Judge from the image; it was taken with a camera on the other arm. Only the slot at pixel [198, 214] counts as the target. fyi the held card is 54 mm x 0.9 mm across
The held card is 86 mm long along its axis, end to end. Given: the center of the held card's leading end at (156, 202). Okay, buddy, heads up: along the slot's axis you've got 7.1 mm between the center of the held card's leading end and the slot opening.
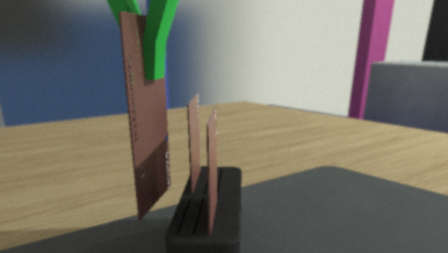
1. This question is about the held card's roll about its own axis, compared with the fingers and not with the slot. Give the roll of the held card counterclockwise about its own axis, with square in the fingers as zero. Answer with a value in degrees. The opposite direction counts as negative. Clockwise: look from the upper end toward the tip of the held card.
0.0

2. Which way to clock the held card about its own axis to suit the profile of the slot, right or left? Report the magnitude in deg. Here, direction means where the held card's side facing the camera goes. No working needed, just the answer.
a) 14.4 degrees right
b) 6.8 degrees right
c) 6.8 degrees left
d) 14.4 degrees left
b

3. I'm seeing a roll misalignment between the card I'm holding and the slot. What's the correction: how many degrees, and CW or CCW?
6.8° CCW

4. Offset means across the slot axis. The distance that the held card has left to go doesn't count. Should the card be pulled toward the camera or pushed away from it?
pulled

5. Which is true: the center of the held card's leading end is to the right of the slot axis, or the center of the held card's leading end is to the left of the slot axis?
Left

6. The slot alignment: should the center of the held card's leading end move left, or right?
Right

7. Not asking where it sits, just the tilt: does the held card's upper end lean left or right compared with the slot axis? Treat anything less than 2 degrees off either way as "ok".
ok
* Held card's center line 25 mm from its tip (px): (152, 155)
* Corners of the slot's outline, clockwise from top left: (201, 198), (204, 198), (195, 235), (192, 235)
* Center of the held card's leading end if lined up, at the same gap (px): (198, 202)
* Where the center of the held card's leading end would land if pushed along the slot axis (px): (157, 214)
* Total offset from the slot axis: 2.26 cm
